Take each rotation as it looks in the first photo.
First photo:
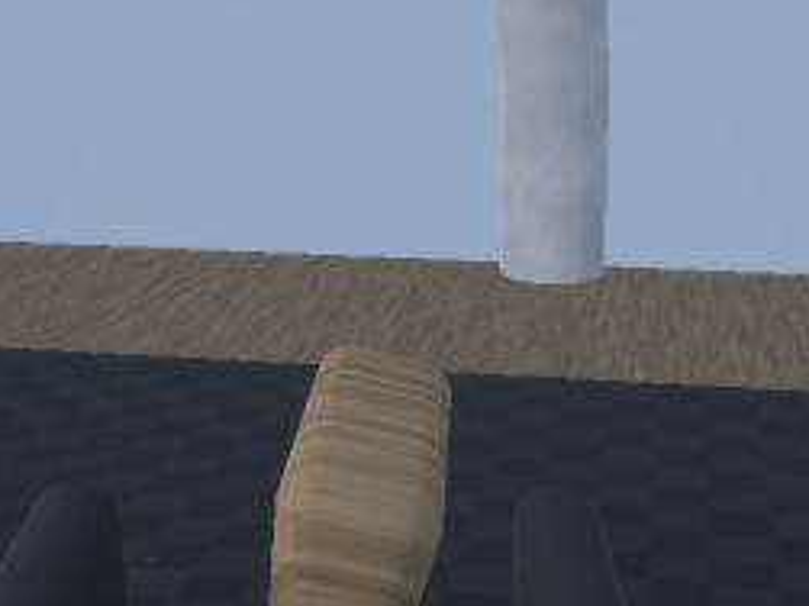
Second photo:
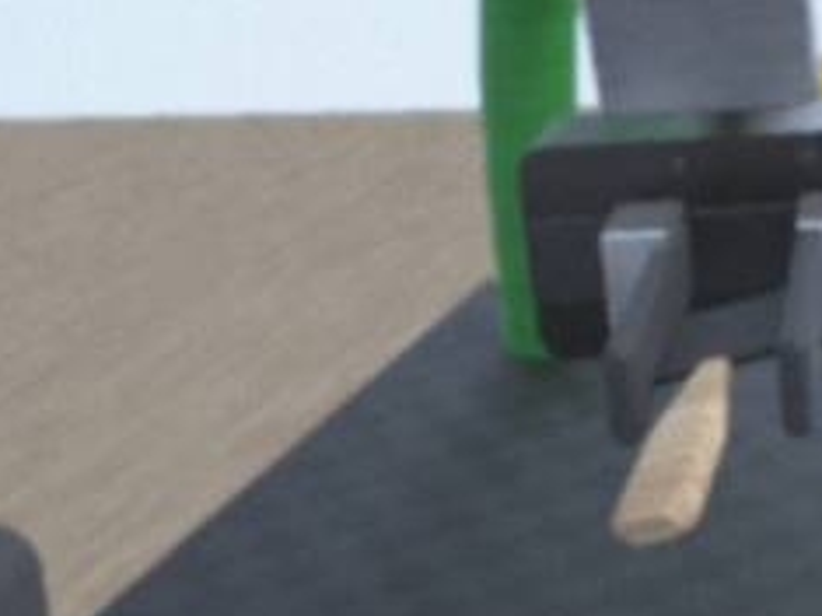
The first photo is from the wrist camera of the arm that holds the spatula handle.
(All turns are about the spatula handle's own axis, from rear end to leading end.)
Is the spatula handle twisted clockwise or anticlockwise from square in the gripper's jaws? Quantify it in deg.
13.4° clockwise
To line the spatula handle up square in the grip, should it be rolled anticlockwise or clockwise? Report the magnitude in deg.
13.4° anticlockwise
